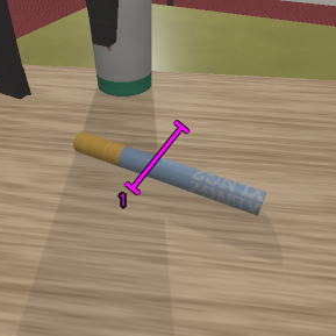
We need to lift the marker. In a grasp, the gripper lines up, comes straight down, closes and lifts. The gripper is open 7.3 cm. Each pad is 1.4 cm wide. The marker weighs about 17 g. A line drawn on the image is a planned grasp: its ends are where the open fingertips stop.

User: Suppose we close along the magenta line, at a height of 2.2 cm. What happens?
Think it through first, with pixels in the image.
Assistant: Open fingertips: [132, 188] and [181, 126]
Way in: clear.
Between the pads: nothing. They close 0.6 cm short of it.
Answer: The fingers miss it, and close on air.
